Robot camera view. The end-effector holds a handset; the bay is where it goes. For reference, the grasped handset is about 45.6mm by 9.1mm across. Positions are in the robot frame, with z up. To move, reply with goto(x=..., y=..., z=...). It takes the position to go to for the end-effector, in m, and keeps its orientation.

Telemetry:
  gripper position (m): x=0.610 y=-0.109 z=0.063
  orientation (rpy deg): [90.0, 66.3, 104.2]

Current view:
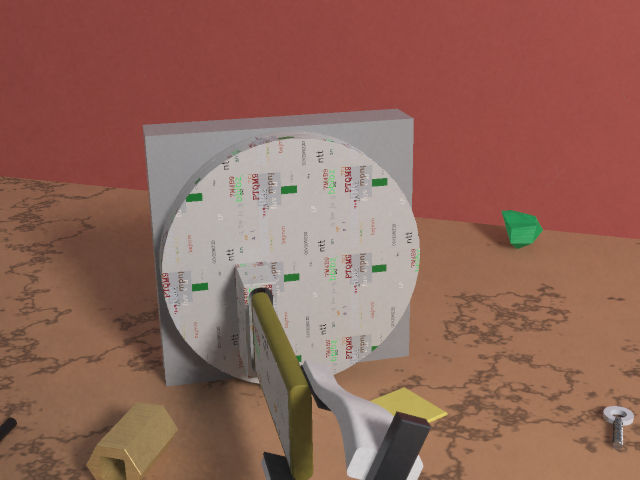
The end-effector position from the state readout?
x=0.610 y=-0.109 z=0.063
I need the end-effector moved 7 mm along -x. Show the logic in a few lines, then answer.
Now at x=0.610 y=-0.109 z=0.063
Move by x=-0.007 y=0.000 z=0.000
x: 0.610 - 0.007 = 0.603
y: -0.109 + 0.000 = -0.109
z: 0.063 + 0.000 = 0.063
=> goto(x=0.603, y=-0.109, z=0.063)
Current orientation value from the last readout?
[90.0, 66.3, 104.2]
